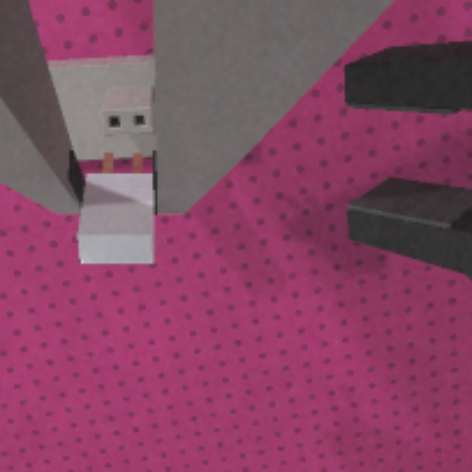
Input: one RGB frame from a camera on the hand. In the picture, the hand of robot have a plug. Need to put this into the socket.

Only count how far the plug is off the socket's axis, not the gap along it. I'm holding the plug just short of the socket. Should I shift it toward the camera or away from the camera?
I should shift it toward the camera.
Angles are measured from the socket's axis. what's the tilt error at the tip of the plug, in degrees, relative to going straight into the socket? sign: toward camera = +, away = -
+17°
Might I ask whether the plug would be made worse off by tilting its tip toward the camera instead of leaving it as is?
Yes
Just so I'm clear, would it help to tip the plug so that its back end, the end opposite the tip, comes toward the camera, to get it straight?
Yes
